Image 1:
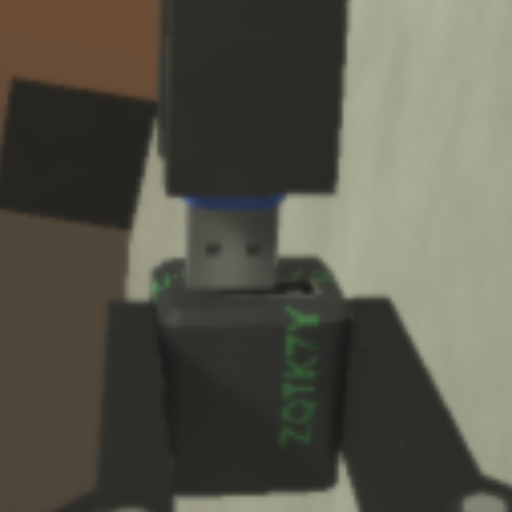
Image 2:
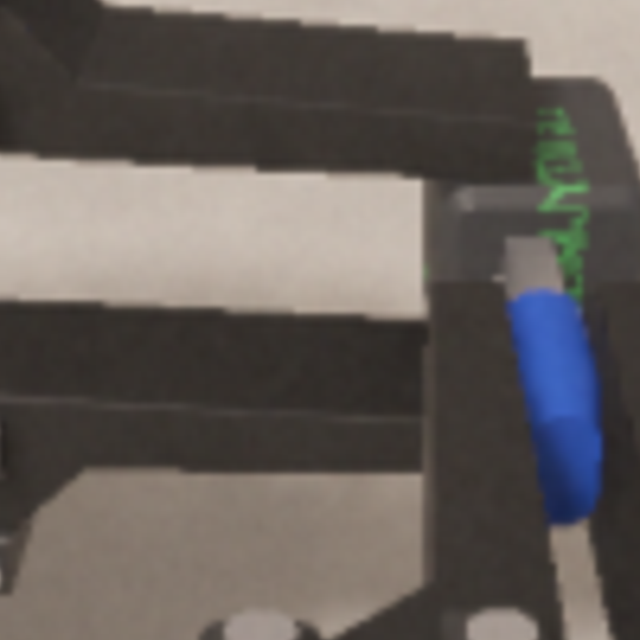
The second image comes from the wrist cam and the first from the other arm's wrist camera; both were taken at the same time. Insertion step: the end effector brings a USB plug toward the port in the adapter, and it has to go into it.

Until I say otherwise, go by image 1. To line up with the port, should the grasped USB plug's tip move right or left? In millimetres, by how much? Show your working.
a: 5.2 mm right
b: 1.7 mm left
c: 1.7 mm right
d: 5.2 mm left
Tip at (229, 282), port at (268, 287)
Gap along the axis ≈ 0.9 mm
Pushed straight in, it lands at (229, 288)
Its miss has a component of 38.7 px left
Scale that way ≈ 7.41 px/mm
Offset = 38.7 / 7.41 = 5.2 mm
Answer: a
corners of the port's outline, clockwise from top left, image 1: (220, 281), (310, 279), (316, 293), (224, 296)
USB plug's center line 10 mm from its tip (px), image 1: (232, 213)
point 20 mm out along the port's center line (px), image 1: (274, 147)
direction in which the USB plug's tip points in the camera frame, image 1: [-0.01, 0.97, 0.22]
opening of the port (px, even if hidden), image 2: (521, 336)
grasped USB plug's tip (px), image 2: (525, 292)
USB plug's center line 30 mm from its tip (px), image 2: (560, 464)
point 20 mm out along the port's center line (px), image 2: (542, 446)
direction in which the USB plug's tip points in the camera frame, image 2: [-0.03, -0.28, 0.96]
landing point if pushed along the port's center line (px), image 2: (524, 287)
